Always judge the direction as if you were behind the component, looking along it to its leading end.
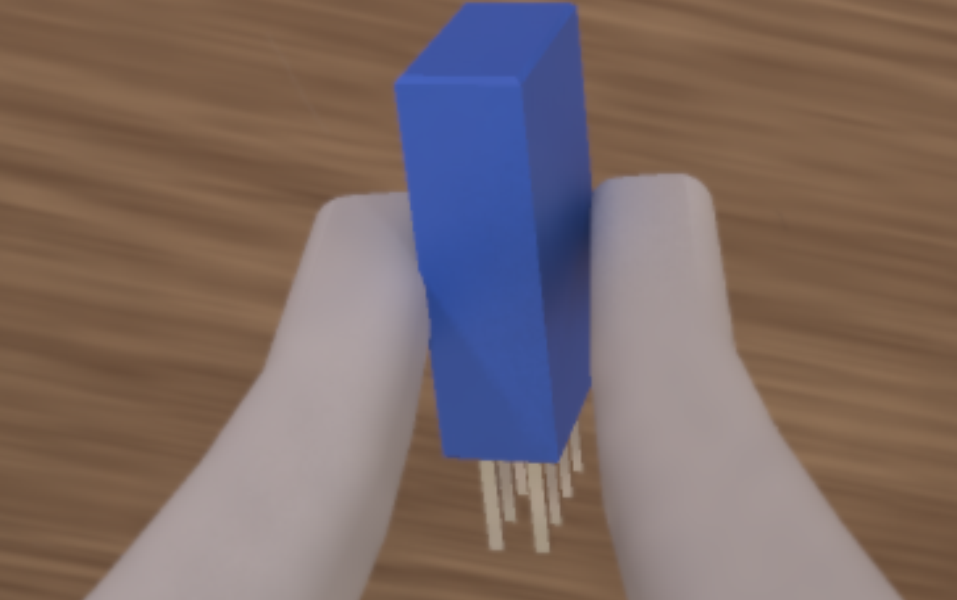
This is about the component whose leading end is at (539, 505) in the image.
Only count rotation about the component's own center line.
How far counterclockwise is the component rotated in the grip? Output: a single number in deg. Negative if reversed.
-13
